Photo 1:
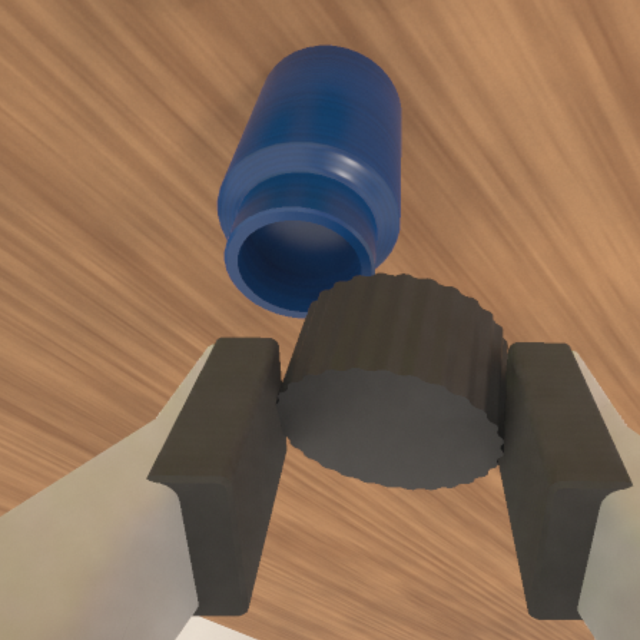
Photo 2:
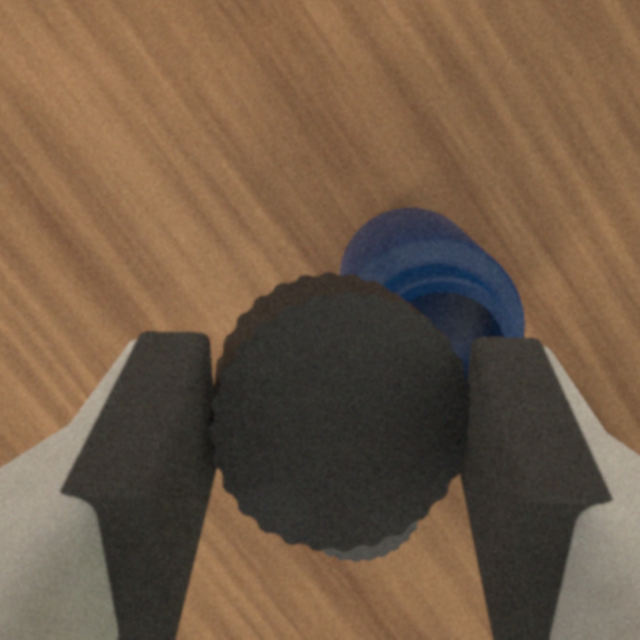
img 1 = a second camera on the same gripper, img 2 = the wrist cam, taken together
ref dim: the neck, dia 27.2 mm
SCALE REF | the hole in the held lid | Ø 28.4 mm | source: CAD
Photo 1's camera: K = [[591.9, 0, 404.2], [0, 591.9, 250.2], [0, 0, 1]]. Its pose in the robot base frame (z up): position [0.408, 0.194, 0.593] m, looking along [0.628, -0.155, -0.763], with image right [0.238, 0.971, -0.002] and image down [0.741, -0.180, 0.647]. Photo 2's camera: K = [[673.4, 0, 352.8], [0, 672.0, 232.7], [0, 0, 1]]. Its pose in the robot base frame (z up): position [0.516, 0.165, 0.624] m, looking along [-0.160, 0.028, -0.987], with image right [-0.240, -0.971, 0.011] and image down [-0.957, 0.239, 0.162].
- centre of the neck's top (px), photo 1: [299, 269]
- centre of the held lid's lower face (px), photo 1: [404, 343]
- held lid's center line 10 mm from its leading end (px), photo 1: [394, 397]
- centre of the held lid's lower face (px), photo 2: [328, 382]
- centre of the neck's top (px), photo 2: [441, 355]
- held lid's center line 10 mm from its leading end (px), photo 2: [338, 405]
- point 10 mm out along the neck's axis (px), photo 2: [450, 376]
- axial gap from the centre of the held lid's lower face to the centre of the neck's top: 16 mm
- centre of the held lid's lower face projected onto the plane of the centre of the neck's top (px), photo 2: [330, 346]
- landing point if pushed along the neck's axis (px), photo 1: [404, 276]

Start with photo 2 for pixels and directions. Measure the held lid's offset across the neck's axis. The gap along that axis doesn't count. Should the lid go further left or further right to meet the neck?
right

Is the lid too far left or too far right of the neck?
left

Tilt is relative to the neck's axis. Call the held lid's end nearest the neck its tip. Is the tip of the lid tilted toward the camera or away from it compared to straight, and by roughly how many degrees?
Away from the camera, 2°

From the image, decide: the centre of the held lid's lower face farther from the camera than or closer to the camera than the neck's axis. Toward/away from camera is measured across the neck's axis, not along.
closer

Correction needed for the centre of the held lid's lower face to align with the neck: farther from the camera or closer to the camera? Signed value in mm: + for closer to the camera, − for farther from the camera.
-5
